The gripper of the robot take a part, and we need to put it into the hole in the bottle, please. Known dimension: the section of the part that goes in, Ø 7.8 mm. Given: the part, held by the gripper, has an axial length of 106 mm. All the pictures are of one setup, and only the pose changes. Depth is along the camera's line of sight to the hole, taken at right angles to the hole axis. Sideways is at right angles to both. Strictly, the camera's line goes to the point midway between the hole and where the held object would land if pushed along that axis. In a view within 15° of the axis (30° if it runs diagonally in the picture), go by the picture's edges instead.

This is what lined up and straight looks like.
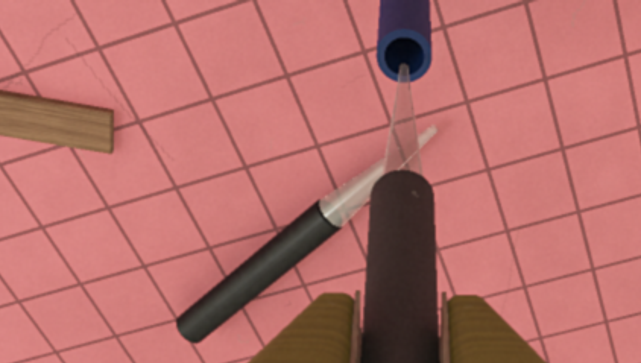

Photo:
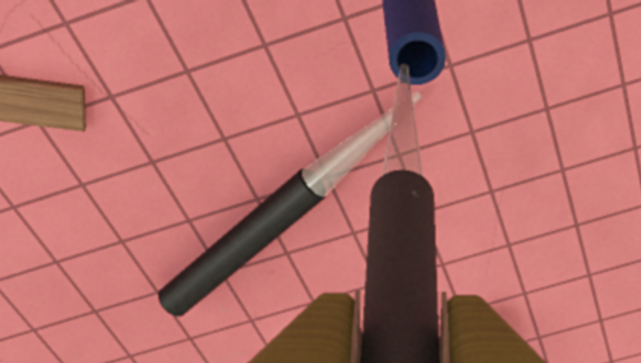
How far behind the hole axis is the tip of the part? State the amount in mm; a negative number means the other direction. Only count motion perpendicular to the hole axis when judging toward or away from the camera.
1
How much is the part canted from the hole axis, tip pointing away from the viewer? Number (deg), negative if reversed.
6
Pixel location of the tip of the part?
[404, 67]
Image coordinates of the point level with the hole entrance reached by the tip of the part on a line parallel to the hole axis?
[404, 67]

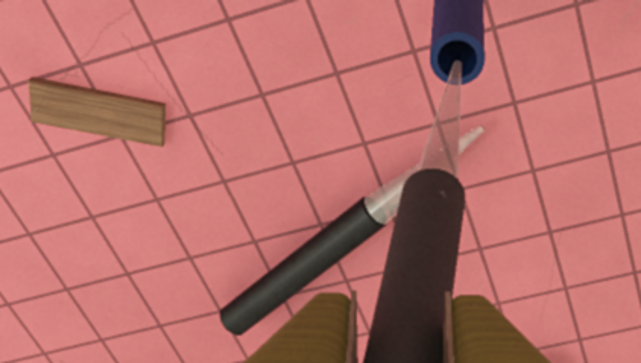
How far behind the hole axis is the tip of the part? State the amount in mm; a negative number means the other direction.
-2
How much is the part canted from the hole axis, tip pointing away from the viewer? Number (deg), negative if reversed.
0
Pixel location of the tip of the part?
[457, 64]
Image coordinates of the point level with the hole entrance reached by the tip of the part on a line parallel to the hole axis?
[457, 49]

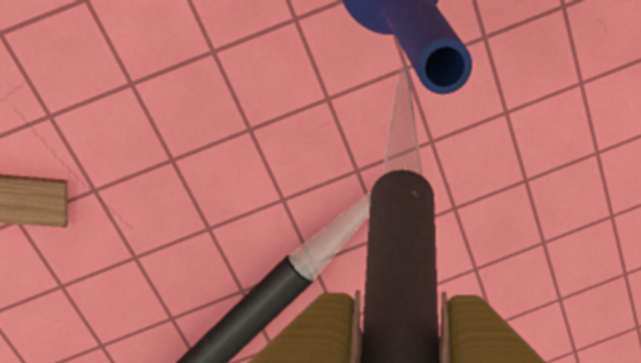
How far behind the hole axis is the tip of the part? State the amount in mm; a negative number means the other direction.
-5
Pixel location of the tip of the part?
[404, 67]
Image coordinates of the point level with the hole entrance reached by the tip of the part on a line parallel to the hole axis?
[403, 67]

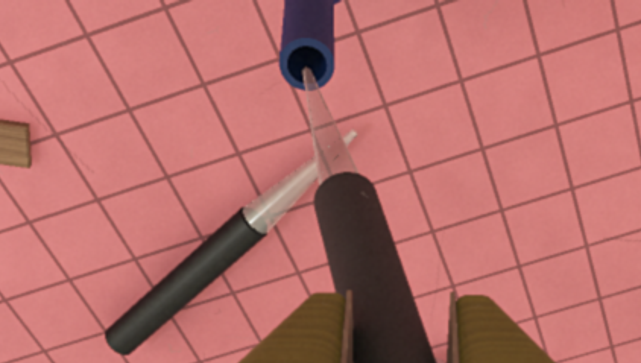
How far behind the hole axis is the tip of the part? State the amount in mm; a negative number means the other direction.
-3
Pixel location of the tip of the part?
[306, 71]
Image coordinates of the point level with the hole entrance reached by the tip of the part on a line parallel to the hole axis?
[307, 53]

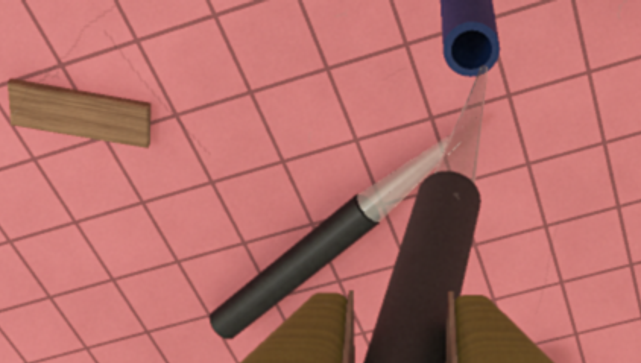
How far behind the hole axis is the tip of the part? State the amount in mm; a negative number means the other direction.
3
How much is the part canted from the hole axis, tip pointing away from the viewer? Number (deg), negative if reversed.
2
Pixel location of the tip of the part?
[484, 69]
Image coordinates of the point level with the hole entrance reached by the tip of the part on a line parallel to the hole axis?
[483, 62]

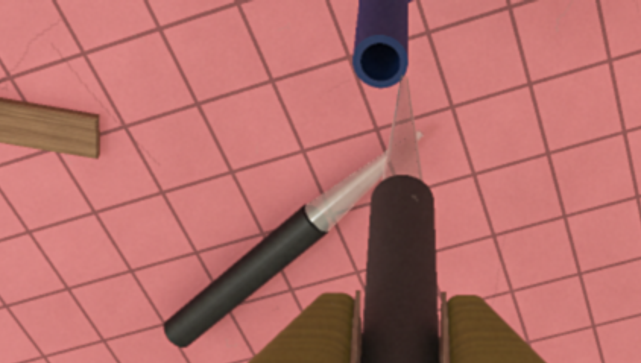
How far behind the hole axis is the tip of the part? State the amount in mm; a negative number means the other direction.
1
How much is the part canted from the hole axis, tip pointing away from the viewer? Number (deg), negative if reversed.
1
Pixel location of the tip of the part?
[404, 78]
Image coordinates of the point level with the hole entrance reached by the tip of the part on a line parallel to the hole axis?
[404, 67]

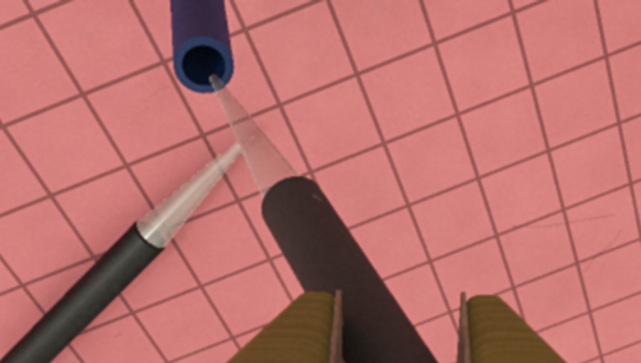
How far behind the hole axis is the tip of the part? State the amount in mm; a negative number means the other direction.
2
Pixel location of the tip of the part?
[213, 78]
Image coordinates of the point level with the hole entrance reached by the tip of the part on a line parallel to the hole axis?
[213, 77]
